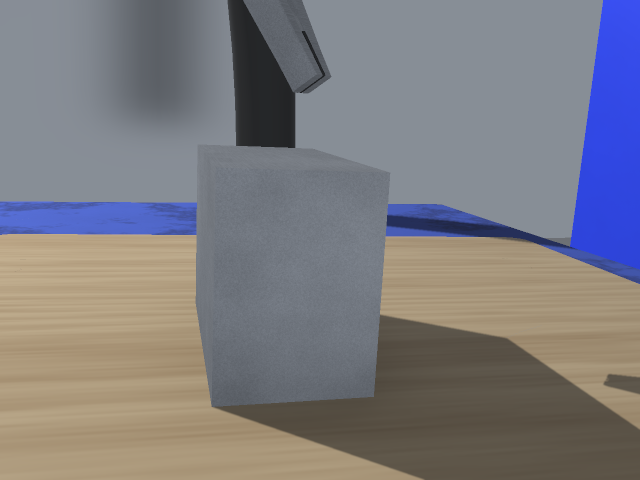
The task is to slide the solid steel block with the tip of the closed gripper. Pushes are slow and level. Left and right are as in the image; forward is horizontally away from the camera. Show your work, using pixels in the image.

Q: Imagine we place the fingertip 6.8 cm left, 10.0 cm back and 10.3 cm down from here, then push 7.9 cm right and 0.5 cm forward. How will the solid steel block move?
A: Center of mass: [272, 251]
Path: [97, 368] to [325, 372]
Looking along the push, its line passes 6.0 cm right of the center of mass.
Pushing on the right turns it counterclockwise.
Answer: It slides, and turns counterclockwise by about 30° (seen from above).
